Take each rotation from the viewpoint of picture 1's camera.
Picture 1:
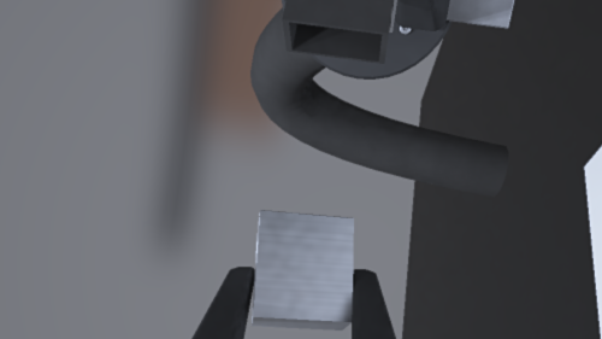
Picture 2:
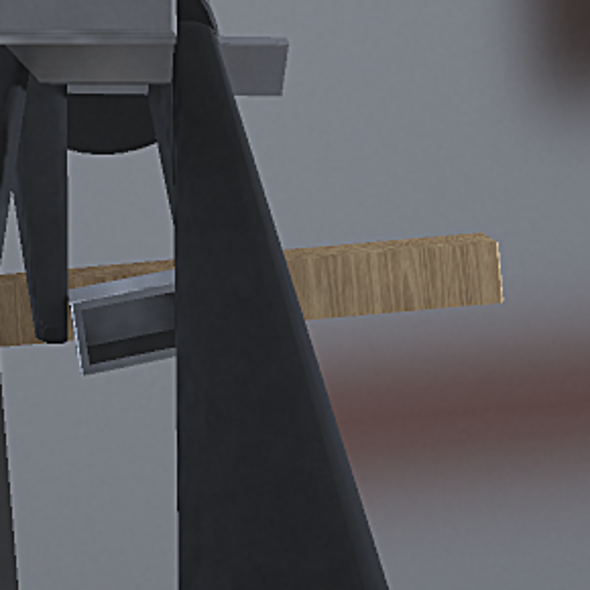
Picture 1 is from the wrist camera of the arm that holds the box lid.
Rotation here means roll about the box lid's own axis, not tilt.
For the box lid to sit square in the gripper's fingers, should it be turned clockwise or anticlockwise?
Anticlockwise

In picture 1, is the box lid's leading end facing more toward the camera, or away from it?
Away
